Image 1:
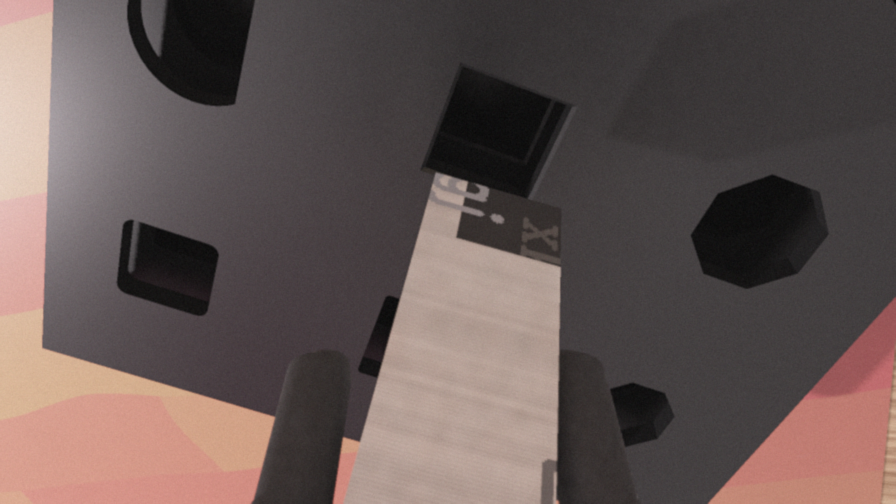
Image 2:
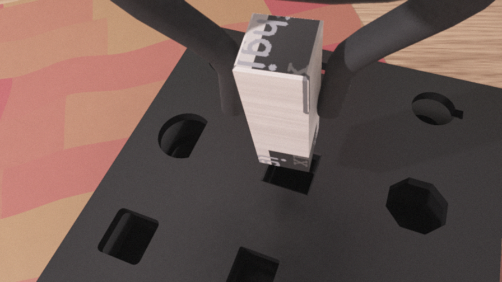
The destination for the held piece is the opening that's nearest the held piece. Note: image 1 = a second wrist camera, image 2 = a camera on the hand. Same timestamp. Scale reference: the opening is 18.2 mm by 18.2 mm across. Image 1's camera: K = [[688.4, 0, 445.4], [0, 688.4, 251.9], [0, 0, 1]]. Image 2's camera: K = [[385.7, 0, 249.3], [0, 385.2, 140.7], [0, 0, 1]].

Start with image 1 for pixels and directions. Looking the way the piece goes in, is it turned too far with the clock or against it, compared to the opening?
Against it
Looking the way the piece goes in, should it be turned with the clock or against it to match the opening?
With it
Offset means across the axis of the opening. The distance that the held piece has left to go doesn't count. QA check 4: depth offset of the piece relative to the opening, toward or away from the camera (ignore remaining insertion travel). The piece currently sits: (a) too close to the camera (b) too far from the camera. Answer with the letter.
b
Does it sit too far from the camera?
Yes.
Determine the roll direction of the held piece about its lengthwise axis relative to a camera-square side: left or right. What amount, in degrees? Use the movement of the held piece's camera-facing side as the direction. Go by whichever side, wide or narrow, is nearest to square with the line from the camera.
8° right
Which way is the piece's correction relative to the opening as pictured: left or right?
Right
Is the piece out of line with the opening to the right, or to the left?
left
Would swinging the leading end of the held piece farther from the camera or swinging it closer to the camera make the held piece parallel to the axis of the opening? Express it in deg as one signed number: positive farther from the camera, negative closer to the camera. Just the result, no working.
7
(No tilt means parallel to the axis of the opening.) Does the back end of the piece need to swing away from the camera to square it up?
No
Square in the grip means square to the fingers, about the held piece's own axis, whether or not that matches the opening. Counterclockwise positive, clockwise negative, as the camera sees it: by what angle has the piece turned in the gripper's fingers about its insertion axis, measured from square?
-14°
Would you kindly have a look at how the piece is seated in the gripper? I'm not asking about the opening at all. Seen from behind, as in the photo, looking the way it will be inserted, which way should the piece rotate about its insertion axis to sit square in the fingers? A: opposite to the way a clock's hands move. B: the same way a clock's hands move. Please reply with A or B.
A
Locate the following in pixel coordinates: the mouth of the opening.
(496, 139)
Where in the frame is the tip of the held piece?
(481, 236)
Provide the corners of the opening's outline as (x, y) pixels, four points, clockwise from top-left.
(462, 67), (572, 108), (526, 204), (424, 168)
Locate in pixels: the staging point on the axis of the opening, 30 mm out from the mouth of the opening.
(493, 236)
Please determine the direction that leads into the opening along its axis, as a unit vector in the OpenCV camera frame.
[0.07, -0.54, 0.84]
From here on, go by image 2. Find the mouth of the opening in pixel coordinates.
(291, 167)
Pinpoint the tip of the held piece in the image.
(289, 145)
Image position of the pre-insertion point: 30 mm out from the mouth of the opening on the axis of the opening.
(294, 123)
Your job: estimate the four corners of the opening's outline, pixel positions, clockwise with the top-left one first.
(277, 142), (320, 154), (307, 194), (262, 179)
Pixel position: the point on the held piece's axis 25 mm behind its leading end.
(285, 107)
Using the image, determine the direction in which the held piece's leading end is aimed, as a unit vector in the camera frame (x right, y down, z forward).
[0.14, 0.44, 0.89]
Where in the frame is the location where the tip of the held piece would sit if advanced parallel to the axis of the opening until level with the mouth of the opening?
(288, 176)
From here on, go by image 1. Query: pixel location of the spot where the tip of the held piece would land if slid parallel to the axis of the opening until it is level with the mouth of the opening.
(485, 163)
